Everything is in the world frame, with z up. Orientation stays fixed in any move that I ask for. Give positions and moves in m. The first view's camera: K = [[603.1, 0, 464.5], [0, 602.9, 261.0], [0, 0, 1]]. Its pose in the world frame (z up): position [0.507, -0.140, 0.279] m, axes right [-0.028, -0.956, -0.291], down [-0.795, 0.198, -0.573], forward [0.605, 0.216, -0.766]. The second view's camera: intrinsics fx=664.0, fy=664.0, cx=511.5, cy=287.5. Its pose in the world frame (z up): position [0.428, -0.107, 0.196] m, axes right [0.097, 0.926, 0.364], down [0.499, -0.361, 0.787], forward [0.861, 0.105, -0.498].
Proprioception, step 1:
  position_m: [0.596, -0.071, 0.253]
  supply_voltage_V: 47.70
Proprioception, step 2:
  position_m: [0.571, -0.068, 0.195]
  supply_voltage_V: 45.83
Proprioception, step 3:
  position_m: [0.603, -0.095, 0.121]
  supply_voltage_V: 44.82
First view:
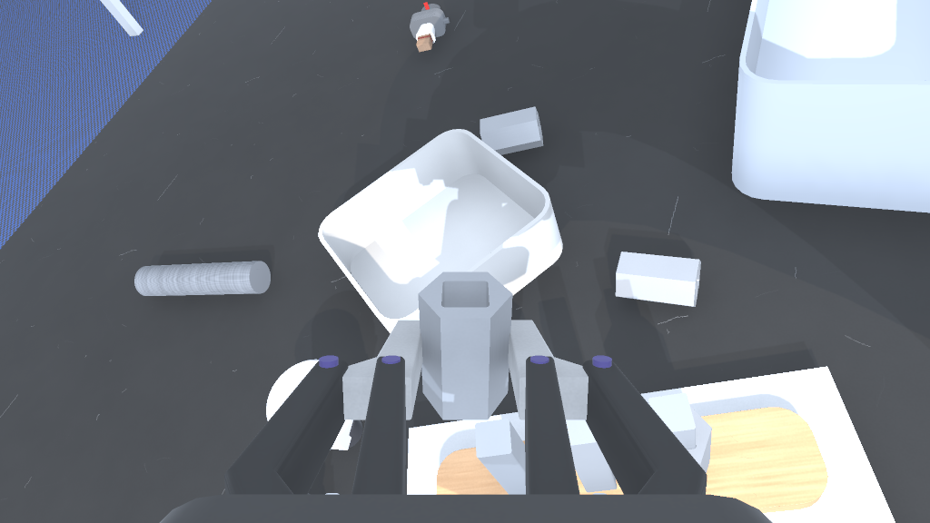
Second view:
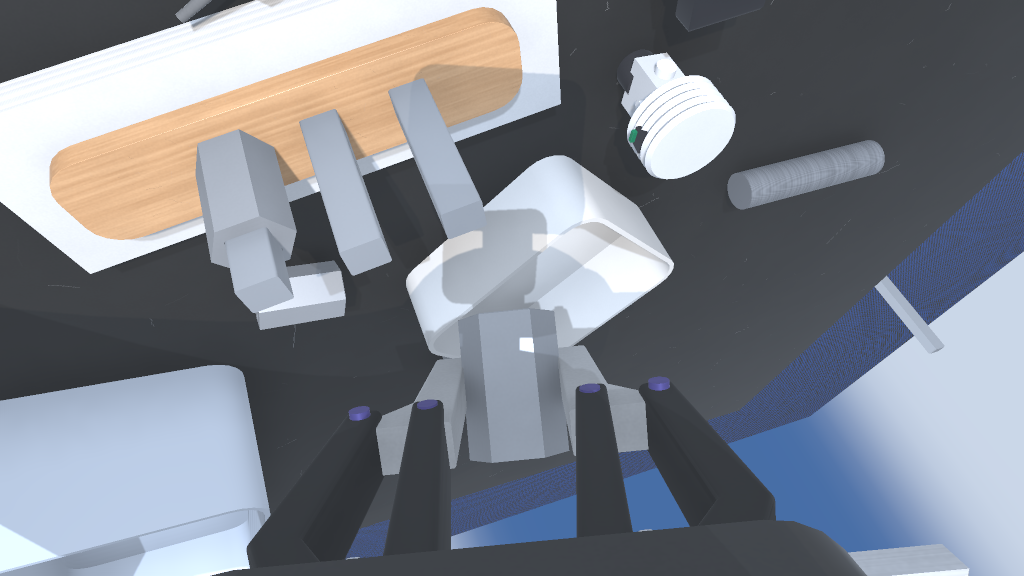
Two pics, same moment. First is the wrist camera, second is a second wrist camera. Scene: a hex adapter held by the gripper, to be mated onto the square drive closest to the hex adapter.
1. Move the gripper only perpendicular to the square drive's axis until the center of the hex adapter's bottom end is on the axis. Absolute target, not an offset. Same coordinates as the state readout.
[0.601, -0.095, 0.121]
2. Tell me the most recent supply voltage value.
44.82 V
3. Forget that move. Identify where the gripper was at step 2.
[0.571, -0.068, 0.195]
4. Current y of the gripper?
-0.095
